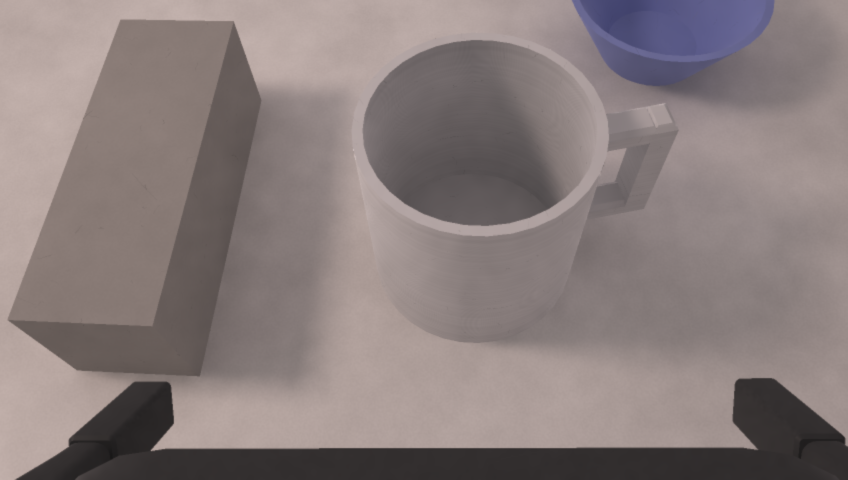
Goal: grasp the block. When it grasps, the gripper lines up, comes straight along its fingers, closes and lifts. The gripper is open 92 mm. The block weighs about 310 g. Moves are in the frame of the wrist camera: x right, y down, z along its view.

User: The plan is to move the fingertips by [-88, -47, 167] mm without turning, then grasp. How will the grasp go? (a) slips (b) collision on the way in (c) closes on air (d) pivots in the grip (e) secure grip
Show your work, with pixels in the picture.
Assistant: Open fingertips: [100, 191] and [328, 187]
Their height above the table: 29 mm
Way in: a finger hits the block at [49, 209].
Answer: b
